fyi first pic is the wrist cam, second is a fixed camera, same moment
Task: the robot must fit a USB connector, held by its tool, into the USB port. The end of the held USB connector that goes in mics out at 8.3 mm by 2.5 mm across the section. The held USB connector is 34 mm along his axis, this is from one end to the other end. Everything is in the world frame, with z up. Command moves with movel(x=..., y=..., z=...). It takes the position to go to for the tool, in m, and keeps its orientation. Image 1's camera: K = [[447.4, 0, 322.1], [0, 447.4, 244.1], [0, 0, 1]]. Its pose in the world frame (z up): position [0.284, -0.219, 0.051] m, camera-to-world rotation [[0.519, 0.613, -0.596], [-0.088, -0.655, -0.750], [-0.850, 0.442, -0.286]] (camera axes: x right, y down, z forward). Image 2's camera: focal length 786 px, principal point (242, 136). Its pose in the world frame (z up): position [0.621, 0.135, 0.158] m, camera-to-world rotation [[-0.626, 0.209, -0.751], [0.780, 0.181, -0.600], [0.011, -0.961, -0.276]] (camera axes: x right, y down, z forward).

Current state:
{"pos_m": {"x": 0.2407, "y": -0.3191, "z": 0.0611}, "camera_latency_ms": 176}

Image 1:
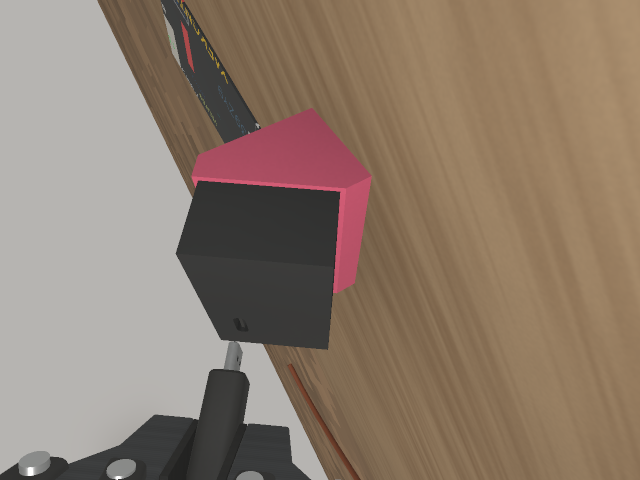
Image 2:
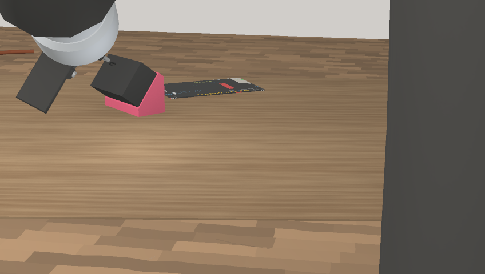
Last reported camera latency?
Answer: 176 ms
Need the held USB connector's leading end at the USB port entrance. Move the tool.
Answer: movel(x=0.2364, y=-0.3183, z=0.0577)
